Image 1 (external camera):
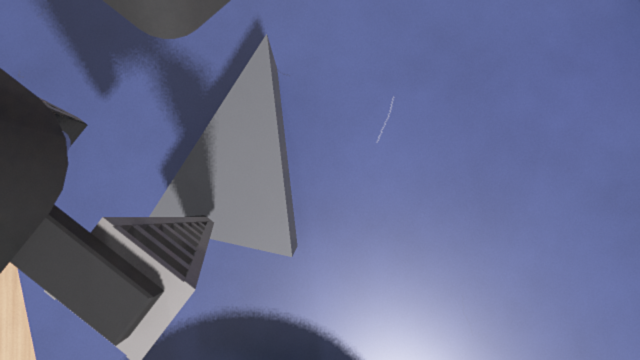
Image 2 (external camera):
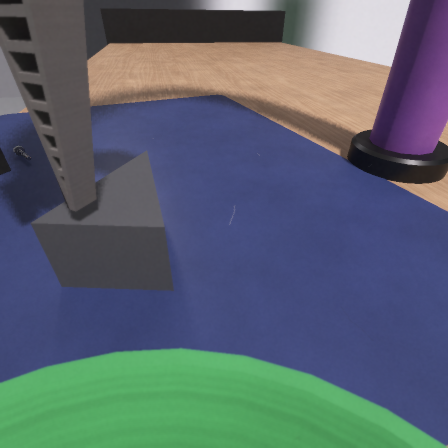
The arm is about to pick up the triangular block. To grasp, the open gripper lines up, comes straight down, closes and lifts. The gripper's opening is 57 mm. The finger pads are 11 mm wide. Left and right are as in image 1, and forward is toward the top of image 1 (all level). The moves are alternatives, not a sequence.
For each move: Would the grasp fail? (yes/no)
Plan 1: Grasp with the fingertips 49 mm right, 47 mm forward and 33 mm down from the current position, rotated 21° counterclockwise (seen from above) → no
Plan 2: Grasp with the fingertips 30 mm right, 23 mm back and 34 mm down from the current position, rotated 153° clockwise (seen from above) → yes
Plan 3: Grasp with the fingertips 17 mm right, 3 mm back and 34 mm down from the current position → yes
